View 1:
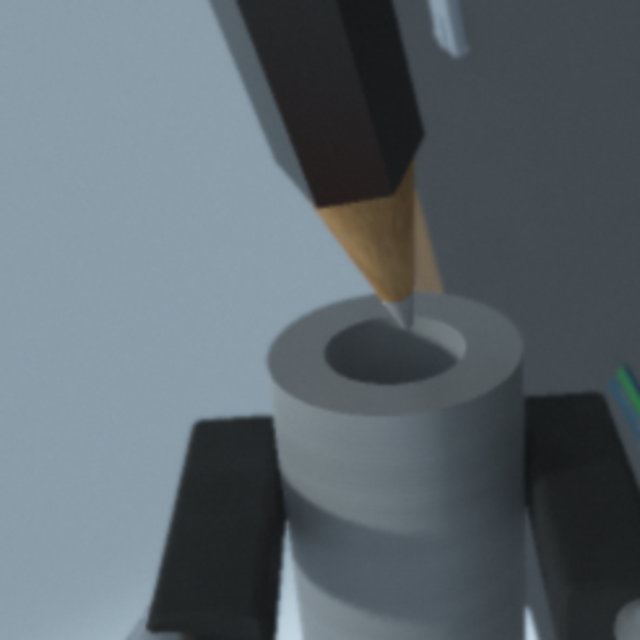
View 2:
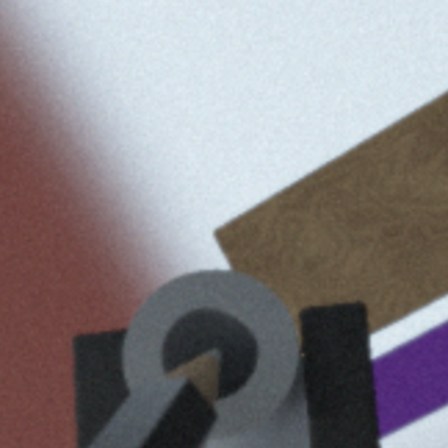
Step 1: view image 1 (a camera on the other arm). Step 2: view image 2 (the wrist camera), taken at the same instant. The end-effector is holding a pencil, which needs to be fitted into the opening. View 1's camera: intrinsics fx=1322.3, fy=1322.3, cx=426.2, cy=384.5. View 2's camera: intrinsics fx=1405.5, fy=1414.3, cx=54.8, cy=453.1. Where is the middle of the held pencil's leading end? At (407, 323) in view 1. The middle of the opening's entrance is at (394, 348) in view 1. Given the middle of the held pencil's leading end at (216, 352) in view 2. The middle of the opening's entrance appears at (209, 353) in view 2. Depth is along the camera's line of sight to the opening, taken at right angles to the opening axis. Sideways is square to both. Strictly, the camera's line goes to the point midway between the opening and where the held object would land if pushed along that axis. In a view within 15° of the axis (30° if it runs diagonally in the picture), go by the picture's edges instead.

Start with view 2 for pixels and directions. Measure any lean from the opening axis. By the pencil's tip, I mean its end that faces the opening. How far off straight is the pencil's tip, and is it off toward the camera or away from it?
28°, away from the camera

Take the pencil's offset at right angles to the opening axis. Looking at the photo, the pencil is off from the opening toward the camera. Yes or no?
Yes

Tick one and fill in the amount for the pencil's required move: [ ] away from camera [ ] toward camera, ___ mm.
Away from camera, 1.2 mm

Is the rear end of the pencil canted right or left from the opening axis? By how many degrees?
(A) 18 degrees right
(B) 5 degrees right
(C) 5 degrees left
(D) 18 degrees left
D

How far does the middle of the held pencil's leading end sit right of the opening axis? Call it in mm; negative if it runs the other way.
0.9

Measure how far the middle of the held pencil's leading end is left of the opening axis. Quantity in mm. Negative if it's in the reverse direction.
-0.9
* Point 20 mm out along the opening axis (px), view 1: (379, 129)
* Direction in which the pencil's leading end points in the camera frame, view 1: [0.15, 0.45, 0.88]
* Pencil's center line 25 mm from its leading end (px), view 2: (171, 420)
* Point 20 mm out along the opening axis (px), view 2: (187, 306)
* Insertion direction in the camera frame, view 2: [0.23, 0.20, 0.95]
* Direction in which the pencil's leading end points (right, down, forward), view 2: [0.30, -0.36, 0.88]
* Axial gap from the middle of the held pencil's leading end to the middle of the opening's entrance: 2.8 mm
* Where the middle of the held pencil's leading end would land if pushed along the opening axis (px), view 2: (219, 358)
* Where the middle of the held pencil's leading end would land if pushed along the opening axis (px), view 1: (409, 352)
